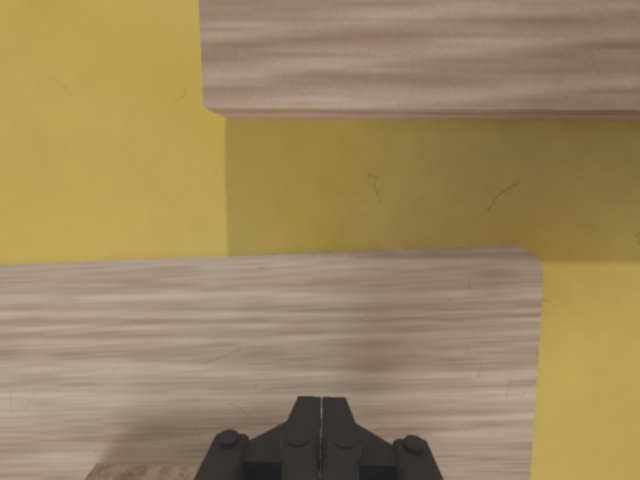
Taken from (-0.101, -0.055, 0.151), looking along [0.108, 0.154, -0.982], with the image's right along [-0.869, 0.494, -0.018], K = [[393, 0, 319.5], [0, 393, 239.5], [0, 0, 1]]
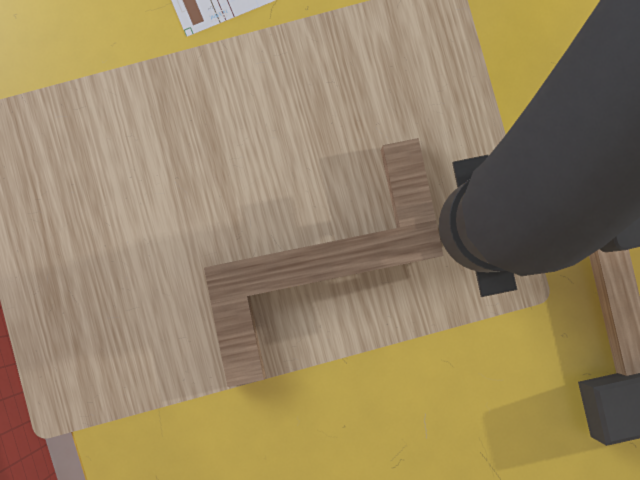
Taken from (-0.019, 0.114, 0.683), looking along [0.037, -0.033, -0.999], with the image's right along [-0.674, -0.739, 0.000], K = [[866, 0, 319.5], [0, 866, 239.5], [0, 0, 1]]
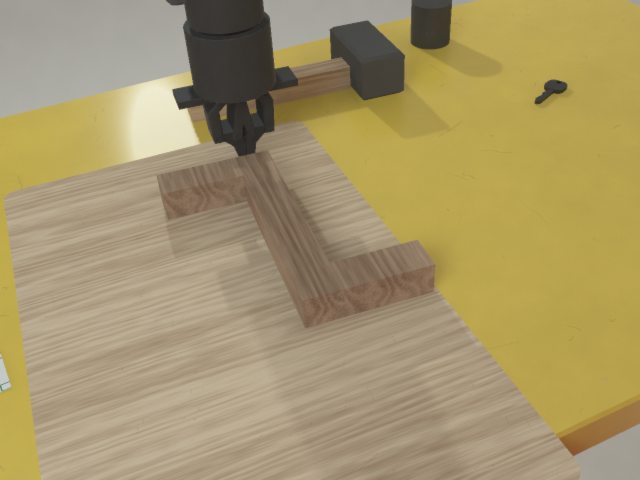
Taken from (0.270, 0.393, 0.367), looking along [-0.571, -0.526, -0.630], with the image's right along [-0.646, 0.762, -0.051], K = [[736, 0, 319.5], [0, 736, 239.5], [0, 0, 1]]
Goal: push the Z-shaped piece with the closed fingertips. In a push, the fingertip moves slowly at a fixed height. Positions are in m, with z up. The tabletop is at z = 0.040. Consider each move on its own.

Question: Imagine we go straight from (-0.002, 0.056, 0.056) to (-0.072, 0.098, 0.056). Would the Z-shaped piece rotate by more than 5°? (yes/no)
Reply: yes

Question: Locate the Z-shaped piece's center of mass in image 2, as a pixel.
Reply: (323, 262)

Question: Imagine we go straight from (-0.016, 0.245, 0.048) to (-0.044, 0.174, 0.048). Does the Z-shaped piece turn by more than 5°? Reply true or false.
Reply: true

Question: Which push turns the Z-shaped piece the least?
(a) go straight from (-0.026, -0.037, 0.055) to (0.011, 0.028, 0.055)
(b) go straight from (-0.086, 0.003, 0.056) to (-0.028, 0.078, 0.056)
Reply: (b)

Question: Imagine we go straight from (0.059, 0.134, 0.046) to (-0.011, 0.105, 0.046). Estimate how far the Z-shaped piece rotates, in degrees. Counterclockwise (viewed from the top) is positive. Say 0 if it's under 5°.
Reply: 24

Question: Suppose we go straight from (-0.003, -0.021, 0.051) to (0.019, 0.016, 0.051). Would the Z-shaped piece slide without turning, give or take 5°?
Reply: No.
